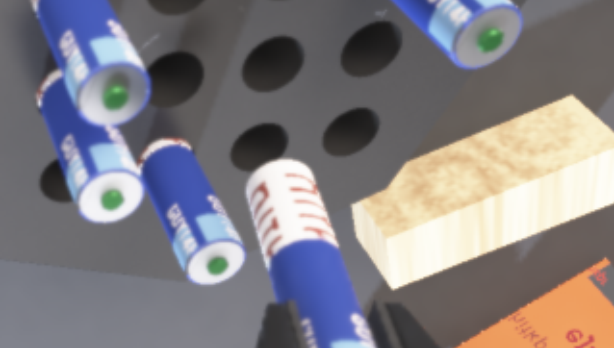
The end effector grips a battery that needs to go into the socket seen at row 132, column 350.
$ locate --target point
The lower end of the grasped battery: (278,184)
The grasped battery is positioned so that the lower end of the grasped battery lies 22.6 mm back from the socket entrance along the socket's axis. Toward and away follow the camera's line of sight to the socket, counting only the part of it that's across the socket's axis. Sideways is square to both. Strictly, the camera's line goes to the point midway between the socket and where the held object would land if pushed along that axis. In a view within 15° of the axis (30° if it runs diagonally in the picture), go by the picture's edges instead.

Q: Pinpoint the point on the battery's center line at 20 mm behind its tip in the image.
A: (307,272)
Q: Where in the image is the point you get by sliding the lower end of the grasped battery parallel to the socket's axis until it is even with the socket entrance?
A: (228,105)
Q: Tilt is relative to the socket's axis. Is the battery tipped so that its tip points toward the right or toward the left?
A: Its tip points toward the right.
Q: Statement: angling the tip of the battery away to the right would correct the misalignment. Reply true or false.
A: false
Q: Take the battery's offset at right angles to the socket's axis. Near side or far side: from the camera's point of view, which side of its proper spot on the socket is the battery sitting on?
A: Near side
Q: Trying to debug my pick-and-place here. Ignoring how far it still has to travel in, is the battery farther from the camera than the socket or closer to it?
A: Closer
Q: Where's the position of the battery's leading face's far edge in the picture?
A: (292,203)
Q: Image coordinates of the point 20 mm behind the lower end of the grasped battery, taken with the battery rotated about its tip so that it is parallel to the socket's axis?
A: (333,270)
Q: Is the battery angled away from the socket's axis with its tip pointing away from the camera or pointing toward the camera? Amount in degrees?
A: 7 degrees away
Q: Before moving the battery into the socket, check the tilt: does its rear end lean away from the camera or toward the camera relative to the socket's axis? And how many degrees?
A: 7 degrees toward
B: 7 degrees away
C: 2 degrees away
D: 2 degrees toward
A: A
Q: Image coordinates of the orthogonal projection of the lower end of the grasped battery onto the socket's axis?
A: (410,209)
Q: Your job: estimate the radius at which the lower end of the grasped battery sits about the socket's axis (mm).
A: 28
